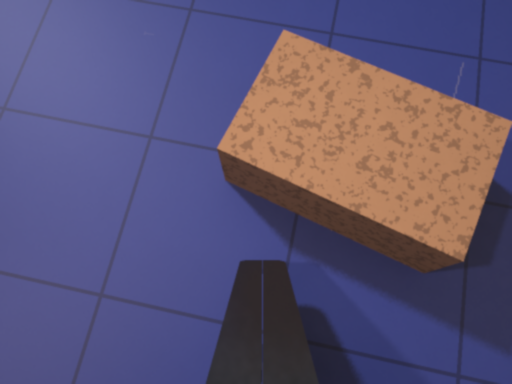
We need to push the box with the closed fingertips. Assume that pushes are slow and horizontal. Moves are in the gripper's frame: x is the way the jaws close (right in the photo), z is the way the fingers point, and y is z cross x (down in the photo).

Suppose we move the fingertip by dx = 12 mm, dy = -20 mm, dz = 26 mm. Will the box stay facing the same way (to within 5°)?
No.
